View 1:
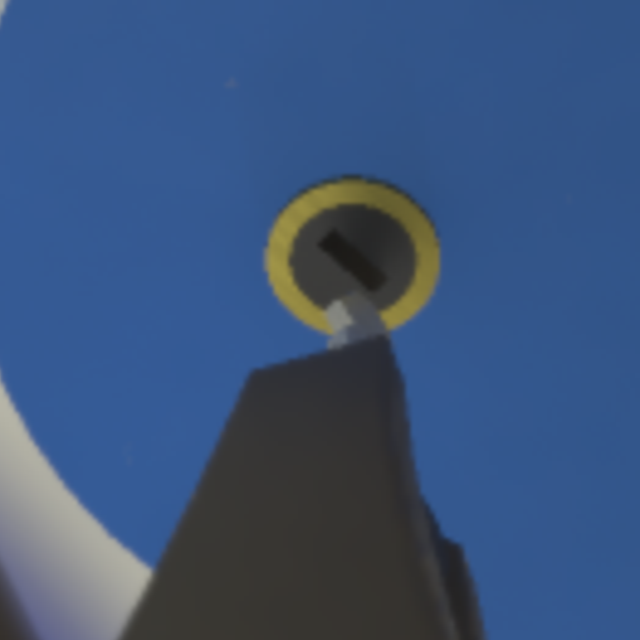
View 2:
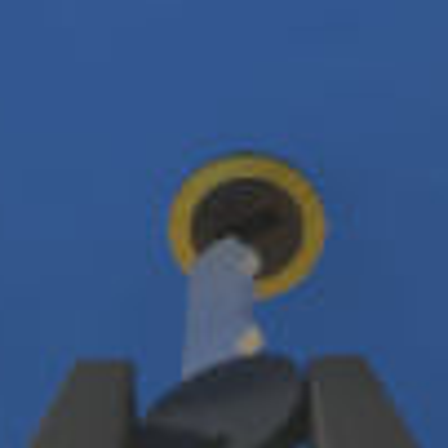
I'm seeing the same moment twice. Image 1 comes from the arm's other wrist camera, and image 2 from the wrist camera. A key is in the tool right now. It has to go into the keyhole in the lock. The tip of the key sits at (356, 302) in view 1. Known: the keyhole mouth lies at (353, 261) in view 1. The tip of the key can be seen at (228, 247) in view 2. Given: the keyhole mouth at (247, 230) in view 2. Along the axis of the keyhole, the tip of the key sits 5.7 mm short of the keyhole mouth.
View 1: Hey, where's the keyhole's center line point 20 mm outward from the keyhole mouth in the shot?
(348, 347)
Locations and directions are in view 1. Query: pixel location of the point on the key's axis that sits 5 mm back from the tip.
(357, 324)
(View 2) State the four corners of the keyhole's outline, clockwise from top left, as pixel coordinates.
(210, 236), (273, 205), (283, 223), (221, 254)
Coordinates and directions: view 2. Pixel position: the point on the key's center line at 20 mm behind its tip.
(224, 329)
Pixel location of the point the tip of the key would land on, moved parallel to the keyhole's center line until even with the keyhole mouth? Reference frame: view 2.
(228, 228)
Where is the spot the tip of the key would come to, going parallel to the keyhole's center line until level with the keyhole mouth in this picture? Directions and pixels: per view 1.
(357, 279)
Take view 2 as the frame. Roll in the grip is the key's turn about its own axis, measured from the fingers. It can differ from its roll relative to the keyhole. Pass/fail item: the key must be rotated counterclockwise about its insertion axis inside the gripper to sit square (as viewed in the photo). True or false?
False
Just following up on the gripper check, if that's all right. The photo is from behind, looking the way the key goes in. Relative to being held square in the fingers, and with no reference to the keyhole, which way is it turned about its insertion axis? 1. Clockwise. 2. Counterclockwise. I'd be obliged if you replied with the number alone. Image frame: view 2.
2
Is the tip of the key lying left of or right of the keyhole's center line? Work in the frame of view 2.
left
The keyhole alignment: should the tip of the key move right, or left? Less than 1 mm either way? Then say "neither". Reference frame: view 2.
right
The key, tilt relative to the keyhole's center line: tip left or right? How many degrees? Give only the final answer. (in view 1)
left, 2°
